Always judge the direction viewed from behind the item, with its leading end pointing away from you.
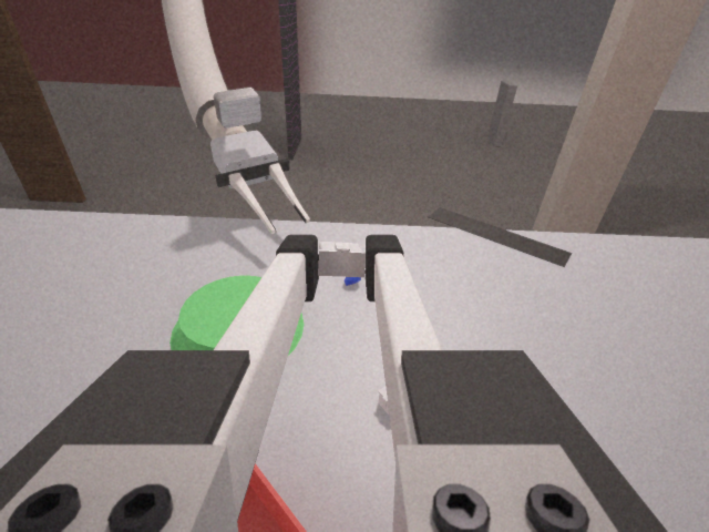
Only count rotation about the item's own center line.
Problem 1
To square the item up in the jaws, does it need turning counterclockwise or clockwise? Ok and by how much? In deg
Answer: counterclockwise, 5 degrees
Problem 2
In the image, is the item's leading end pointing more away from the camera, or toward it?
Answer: away
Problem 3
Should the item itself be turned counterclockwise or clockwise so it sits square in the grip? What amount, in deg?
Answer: counterclockwise, 5 degrees
